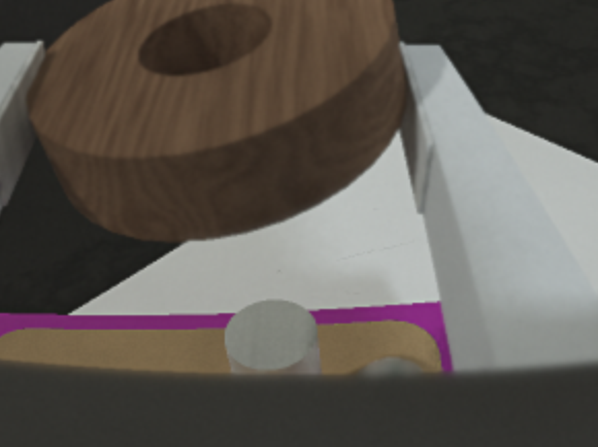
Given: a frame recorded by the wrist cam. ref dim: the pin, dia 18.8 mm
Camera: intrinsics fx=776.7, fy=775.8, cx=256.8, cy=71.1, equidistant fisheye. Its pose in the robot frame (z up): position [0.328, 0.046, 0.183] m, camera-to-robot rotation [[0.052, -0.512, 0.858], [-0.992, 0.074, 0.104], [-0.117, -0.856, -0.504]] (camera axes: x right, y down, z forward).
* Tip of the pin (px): (270, 333)
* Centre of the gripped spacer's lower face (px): (228, 116)
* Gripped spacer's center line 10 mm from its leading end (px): (211, 60)
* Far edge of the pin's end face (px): (264, 300)
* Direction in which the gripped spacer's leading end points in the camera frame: [0.23, 0.83, 0.50]
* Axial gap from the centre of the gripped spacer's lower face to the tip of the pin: 56.7 mm
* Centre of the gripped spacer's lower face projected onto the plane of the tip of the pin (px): (268, 353)
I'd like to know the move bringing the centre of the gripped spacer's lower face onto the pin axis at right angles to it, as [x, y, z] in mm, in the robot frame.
[5.3, -0.1, 0.0]
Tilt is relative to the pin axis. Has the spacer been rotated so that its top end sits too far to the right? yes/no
no
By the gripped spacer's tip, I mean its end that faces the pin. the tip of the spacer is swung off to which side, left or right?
right
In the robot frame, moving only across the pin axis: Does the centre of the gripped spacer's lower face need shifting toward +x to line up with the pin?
Yes
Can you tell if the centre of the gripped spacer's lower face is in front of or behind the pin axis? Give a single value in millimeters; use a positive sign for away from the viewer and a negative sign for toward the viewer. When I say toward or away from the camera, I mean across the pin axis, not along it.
-5.2
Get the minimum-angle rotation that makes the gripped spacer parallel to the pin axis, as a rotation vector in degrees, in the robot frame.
[6, 1, 0]
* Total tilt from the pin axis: 6°
